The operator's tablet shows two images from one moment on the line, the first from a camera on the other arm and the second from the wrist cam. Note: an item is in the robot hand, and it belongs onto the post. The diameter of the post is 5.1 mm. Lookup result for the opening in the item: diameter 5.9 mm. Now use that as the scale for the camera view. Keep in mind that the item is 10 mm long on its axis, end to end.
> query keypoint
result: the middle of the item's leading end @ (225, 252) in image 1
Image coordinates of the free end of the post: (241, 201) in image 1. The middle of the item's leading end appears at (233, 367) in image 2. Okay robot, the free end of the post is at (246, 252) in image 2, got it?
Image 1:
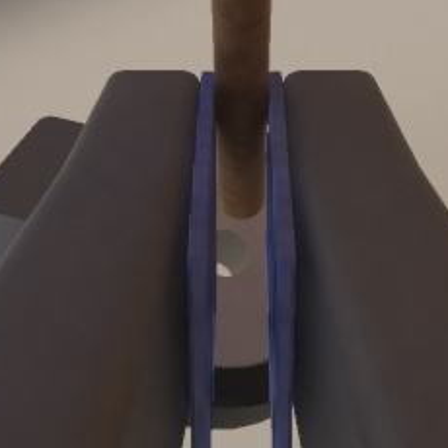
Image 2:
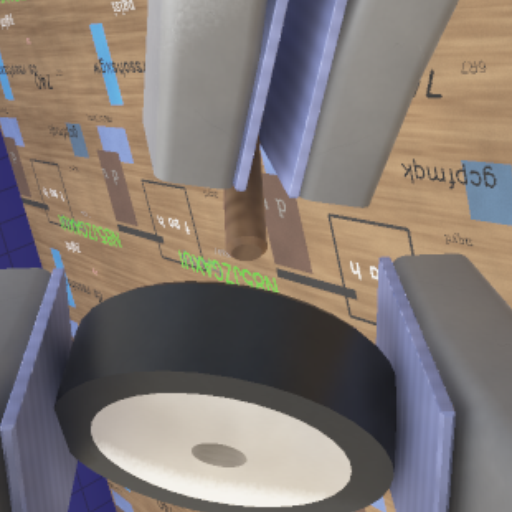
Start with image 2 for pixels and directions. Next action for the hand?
Swing the item's back end 11° right, pivoting on its leading end. Shift the item 2.2 mm right. Then push it straight on.
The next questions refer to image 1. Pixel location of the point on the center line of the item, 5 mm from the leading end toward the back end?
(218, 268)
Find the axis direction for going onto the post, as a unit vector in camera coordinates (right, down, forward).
[0.00, -0.63, -0.78]
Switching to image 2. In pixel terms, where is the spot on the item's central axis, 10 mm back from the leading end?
(219, 452)
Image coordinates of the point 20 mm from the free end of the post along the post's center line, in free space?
(255, 406)
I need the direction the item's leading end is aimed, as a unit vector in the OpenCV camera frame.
[0.17, -0.77, 0.62]
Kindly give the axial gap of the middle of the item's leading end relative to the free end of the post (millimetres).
15.0 mm
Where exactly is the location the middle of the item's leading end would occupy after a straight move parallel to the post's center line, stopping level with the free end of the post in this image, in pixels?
(229, 255)
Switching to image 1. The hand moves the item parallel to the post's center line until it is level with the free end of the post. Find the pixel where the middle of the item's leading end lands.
(223, 193)
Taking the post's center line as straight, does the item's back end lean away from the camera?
yes
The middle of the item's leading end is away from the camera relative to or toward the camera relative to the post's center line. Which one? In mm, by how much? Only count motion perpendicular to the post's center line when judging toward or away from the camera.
away, 1.0 mm
